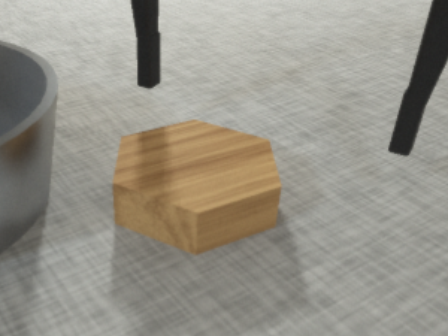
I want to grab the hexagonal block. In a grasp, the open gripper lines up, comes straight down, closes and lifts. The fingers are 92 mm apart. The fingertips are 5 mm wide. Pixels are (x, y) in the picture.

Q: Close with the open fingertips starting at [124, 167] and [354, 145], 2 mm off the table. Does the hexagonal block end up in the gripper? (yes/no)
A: no
